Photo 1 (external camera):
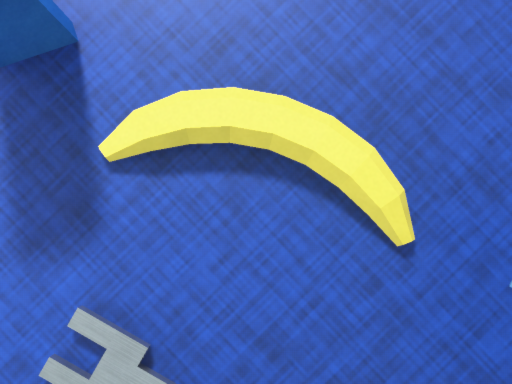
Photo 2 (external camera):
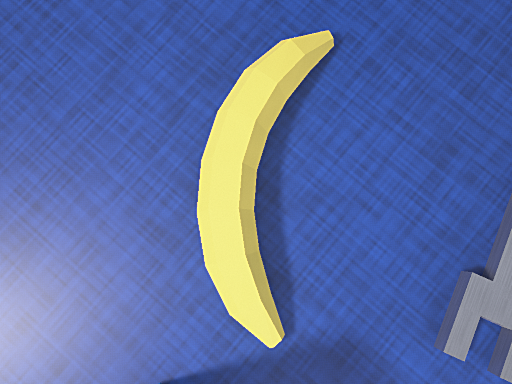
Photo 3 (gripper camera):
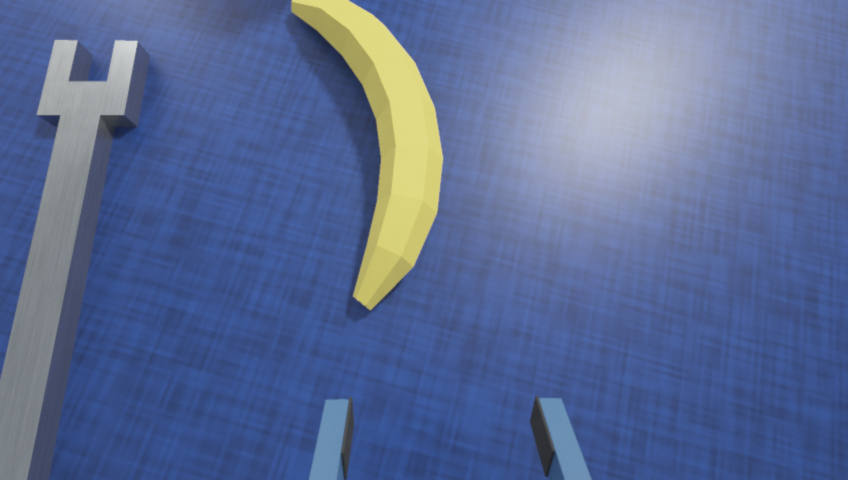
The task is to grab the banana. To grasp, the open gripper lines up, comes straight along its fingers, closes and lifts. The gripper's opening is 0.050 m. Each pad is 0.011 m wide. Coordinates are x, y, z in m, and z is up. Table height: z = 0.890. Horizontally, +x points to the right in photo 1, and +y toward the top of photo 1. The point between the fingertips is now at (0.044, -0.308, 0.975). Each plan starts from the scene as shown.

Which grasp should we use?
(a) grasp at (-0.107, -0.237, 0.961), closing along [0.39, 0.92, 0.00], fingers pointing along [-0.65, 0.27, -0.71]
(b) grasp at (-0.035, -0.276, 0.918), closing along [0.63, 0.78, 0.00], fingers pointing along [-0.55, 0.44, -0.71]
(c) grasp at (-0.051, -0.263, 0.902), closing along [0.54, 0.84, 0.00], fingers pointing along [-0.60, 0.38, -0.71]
(c)

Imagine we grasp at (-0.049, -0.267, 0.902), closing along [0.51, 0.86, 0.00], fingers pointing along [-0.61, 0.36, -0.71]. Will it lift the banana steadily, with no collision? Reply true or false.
true

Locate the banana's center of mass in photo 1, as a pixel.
(271, 140)

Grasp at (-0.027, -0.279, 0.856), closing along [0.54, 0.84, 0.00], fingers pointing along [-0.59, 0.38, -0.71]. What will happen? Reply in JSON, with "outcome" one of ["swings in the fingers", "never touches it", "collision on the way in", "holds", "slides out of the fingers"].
{"outcome": "collision on the way in"}
